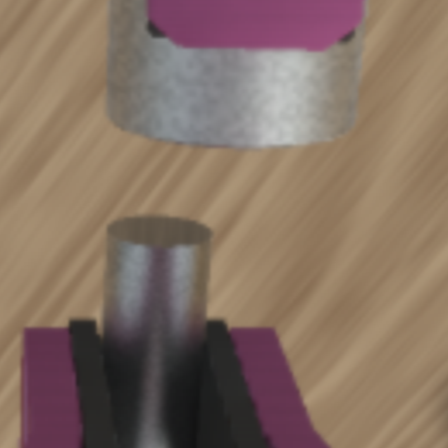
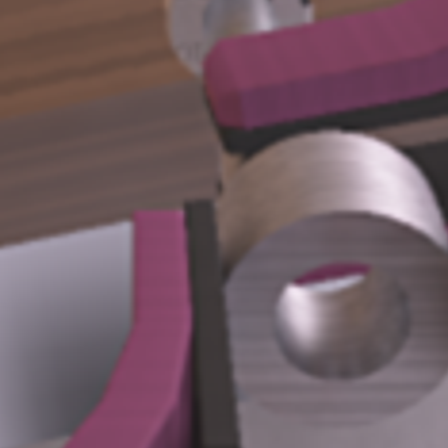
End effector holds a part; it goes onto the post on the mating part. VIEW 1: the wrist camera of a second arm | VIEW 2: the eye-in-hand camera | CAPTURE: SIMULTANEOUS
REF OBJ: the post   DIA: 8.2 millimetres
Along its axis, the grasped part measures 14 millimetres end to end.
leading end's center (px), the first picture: [228, 119]
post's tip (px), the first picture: [159, 230]
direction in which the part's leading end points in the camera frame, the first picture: [0.00, 0.92, 0.40]
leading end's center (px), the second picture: [323, 236]
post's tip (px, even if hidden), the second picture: [278, 234]
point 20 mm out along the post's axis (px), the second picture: [299, 352]
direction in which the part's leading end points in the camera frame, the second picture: [0.03, -0.47, 0.88]
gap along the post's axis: 9.6 mm
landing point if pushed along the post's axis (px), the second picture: [311, 185]
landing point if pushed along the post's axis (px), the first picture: [218, 244]
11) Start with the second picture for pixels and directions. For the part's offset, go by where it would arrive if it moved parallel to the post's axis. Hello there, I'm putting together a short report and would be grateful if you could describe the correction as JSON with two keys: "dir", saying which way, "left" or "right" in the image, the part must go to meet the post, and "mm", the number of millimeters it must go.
{"dir": "left", "mm": 3.5}
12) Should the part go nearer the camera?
No
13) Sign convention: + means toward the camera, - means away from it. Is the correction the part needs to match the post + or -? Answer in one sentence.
The correction is -.
